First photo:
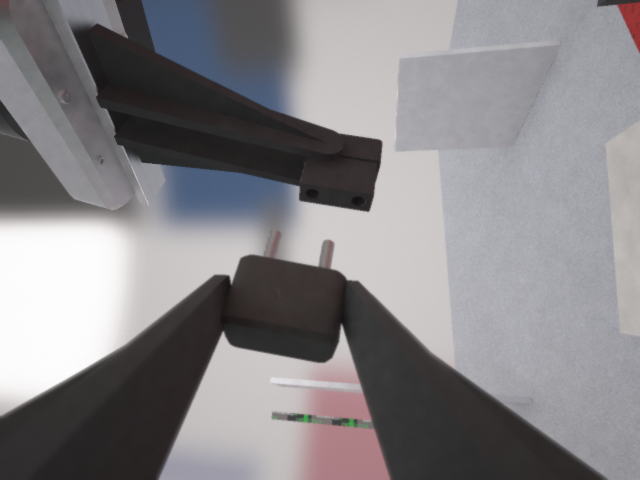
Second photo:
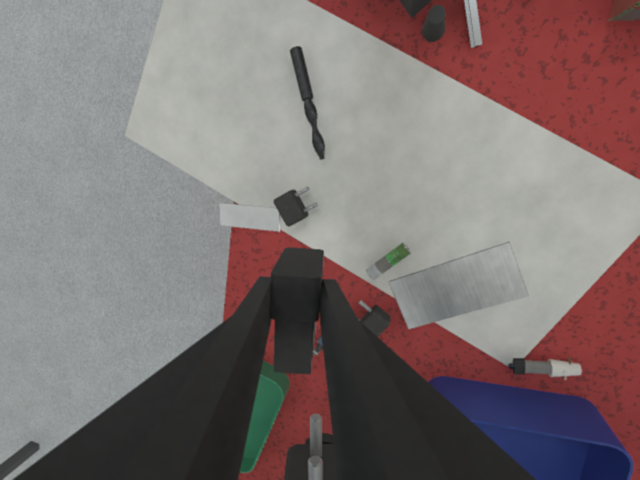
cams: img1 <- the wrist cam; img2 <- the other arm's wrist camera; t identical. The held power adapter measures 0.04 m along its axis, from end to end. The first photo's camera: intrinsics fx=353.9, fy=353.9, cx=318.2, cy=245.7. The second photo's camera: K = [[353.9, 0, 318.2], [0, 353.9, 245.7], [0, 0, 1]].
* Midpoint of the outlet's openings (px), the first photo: (335, 198)
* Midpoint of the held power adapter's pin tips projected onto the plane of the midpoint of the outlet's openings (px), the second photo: (319, 363)
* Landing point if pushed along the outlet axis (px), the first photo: (314, 181)

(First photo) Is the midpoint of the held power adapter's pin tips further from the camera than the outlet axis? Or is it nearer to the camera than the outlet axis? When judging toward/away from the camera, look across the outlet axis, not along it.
Nearer

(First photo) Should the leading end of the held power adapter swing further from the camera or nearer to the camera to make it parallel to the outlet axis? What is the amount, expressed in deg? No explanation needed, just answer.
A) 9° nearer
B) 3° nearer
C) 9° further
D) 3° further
B

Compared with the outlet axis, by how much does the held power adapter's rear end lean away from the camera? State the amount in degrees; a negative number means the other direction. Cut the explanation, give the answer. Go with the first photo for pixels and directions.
-3
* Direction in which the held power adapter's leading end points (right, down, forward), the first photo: [0.15, -0.80, 0.58]
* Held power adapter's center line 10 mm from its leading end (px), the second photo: (315, 461)
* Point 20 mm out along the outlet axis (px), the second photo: (294, 398)
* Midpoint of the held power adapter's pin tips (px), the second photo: (315, 436)
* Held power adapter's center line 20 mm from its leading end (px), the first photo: (291, 286)
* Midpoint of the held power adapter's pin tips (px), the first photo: (302, 237)
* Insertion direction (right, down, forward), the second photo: [0.05, -0.97, -0.23]

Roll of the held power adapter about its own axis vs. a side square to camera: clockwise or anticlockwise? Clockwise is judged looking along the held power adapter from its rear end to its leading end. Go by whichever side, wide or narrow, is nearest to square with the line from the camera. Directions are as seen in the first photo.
Anticlockwise
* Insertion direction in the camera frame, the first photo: [0.16, -0.83, 0.53]
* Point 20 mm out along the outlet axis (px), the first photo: (328, 237)
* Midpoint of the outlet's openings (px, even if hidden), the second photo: (296, 347)

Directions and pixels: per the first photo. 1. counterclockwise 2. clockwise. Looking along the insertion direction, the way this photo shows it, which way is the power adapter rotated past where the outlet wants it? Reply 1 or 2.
2
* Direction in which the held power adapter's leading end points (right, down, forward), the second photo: [0.00, -0.97, -0.23]

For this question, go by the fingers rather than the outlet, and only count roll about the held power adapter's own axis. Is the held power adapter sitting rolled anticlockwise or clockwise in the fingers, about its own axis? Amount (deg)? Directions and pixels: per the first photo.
0°

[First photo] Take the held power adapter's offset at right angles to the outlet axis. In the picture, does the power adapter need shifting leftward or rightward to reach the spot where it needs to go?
It needs shifting rightward.

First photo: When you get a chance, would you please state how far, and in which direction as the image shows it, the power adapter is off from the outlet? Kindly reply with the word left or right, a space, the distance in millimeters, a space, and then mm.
left 9 mm

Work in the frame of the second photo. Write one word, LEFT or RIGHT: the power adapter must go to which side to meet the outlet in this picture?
LEFT

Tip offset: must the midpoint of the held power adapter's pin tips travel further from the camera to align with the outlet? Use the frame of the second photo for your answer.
Yes
